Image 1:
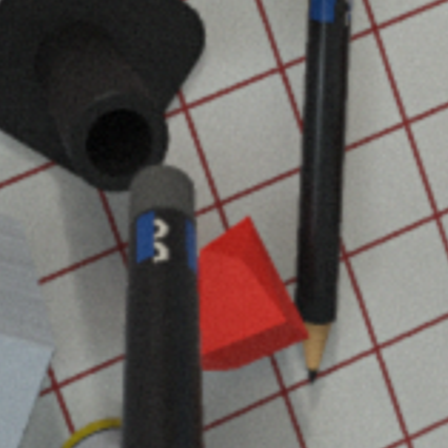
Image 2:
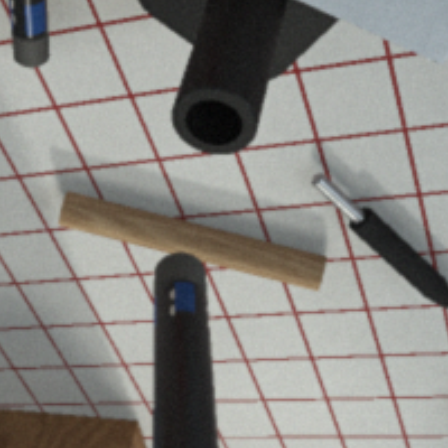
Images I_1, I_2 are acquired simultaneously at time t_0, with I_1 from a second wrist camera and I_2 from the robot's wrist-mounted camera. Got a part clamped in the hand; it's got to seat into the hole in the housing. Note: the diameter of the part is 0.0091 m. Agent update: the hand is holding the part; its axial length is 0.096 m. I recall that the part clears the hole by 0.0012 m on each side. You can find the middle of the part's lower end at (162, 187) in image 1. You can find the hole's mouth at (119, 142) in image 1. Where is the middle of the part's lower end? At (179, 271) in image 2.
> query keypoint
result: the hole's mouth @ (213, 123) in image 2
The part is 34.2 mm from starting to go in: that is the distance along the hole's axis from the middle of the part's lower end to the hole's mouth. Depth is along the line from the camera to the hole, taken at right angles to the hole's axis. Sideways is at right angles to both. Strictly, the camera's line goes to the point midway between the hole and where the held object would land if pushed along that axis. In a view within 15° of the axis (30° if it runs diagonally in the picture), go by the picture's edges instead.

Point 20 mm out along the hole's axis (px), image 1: (144, 187)
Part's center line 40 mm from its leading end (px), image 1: (162, 424)
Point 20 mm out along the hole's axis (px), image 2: (194, 193)
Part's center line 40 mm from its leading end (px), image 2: (184, 421)
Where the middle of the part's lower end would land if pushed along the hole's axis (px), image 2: (214, 144)
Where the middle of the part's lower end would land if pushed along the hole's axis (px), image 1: (117, 109)
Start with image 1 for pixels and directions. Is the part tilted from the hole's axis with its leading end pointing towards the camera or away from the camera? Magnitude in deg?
Towards, 9 deg
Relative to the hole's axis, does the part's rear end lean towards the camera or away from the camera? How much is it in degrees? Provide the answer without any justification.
Away, 9 deg
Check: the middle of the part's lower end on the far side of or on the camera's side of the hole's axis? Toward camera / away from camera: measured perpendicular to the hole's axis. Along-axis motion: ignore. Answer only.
Camera's side
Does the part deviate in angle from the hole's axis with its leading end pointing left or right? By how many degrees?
Right, 19 deg
